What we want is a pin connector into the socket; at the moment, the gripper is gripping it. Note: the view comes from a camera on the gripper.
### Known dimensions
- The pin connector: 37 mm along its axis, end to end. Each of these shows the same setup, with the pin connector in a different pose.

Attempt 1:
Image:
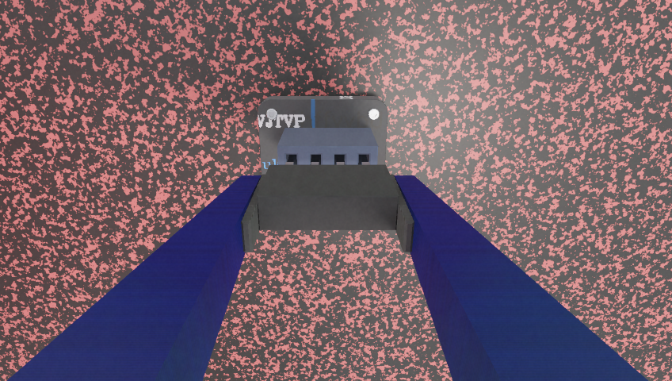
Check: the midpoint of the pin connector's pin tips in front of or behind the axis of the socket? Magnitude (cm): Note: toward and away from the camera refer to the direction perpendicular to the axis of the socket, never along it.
0.0 cm
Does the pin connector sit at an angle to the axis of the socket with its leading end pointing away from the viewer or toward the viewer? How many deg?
0.0°
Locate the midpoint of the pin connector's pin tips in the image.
(327, 165)

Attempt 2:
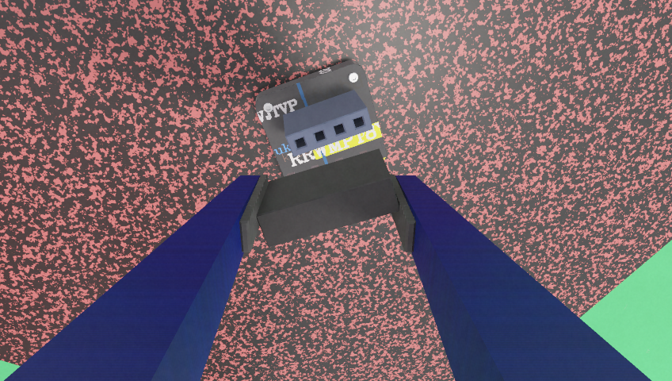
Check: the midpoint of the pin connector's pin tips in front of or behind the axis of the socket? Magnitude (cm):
0.2 cm in front
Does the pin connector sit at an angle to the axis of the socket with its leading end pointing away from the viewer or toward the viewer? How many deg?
8.4° away
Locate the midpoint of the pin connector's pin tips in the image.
(327, 165)

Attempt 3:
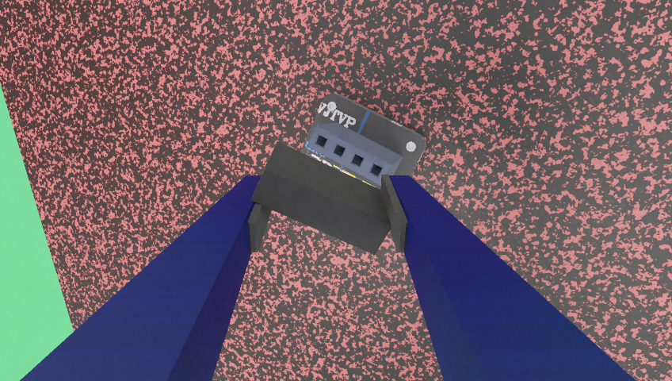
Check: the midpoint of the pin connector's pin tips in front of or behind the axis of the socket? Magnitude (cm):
0.0 cm
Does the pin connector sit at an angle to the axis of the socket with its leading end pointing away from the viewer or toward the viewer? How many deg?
13.2° away
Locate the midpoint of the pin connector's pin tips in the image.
(323, 165)

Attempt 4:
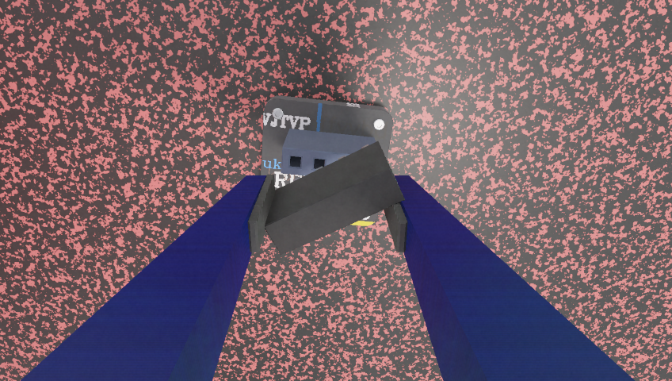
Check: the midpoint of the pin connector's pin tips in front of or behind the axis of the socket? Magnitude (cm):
0.2 cm in front
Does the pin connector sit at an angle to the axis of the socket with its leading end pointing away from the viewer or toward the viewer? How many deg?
0.0°
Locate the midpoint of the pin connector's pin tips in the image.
(331, 165)

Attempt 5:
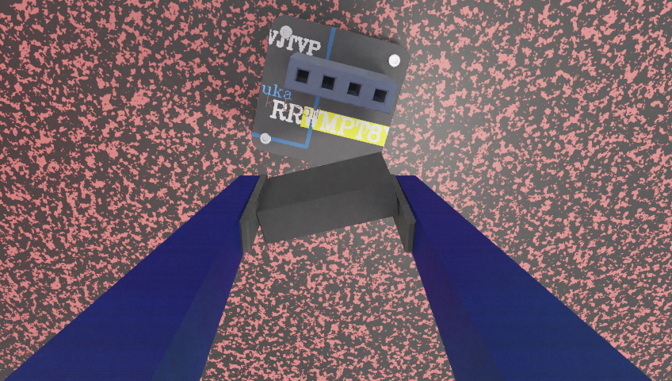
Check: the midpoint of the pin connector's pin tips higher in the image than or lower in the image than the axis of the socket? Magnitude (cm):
2.4 cm lower
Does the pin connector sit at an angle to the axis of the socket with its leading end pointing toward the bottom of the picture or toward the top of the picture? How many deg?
0.0°
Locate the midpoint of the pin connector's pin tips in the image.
(327, 165)

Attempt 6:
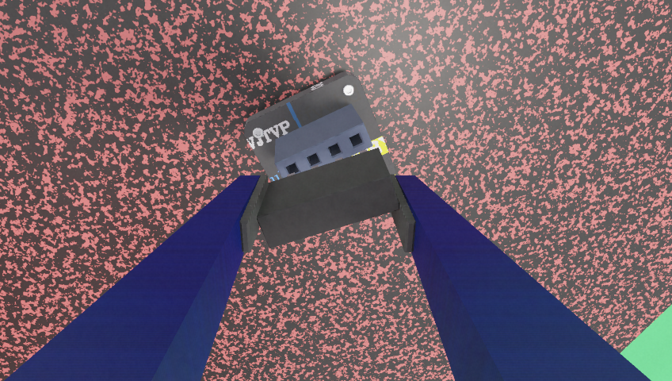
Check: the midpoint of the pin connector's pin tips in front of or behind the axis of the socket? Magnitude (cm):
0.0 cm
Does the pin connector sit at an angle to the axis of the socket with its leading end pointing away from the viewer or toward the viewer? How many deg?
5.1° away
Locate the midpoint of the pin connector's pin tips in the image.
(327, 165)

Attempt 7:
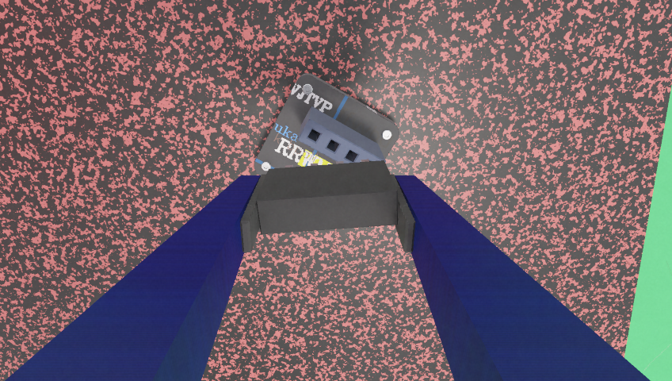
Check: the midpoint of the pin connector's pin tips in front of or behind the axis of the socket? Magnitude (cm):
0.2 cm in front
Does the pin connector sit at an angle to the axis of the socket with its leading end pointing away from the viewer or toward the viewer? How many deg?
0.0°
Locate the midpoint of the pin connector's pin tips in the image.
(327, 165)

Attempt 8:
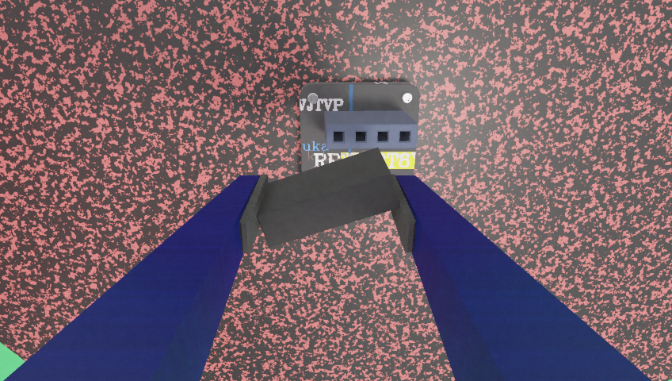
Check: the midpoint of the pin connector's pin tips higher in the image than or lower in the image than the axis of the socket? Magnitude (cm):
0.5 cm lower
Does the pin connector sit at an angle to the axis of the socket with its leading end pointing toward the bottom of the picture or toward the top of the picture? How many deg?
0.5° down
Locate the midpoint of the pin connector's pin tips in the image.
(326, 166)
